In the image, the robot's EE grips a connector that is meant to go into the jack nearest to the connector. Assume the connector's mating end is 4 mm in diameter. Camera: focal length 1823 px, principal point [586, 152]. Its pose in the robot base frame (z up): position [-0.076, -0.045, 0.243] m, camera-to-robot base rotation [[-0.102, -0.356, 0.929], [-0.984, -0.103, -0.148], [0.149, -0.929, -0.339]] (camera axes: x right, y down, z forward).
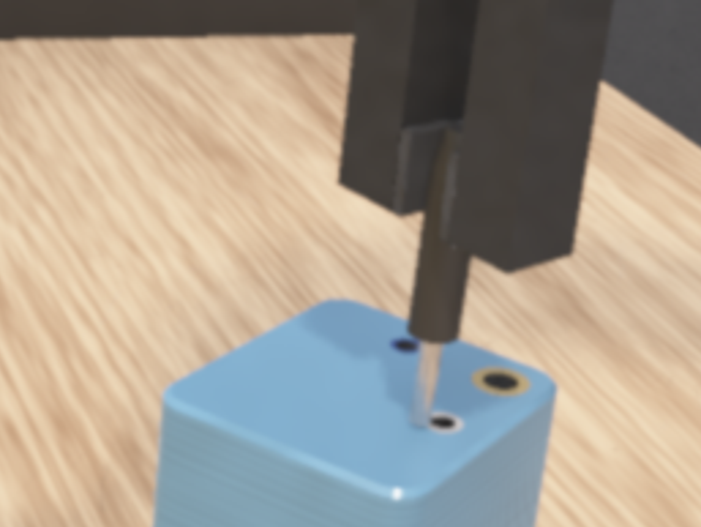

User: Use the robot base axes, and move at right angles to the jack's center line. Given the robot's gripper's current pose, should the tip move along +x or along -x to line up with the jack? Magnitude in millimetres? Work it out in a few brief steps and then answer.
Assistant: Move right ≈ 4.1 mm, along [-0.09, -1.00, 0.00]
Move farther from the camera ≈ 2.4 mm, along [1.00, -0.09, 0.00]
x: 4.1 × -0.09 + 2.4 × 1.0 = 2.0 mm
So: +x, 2.0 mm
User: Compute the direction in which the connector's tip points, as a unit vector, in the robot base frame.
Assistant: [0.00, 0.01, -1.00]
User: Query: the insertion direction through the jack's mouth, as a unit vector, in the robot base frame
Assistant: [0.00, 0.00, -1.00]
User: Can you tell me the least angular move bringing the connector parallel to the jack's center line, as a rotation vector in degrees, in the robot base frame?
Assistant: [-1, 0, 0]
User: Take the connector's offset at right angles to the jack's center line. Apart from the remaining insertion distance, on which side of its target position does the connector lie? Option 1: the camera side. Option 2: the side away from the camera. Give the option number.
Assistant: 1
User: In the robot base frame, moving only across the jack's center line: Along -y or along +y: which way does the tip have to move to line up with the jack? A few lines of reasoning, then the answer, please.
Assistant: Move right ≈ 4.1 mm, along [-0.09, -1.00, 0.00]
Move farther from the camera ≈ 2.4 mm, along [1.00, -0.09, 0.00]
y: 4.1 × -1.0 + 2.4 × -0.09 = -4.3 mm
So: -y
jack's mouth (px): [443, 422]
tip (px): [419, 423]
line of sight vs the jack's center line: 61°
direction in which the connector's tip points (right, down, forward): [-0.16, 0.93, 0.34]
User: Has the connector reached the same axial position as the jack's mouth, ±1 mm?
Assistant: yes
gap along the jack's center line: 0.6 mm
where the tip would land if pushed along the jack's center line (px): [419, 426]
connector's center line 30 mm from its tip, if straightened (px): [440, 269]
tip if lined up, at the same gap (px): [443, 419]
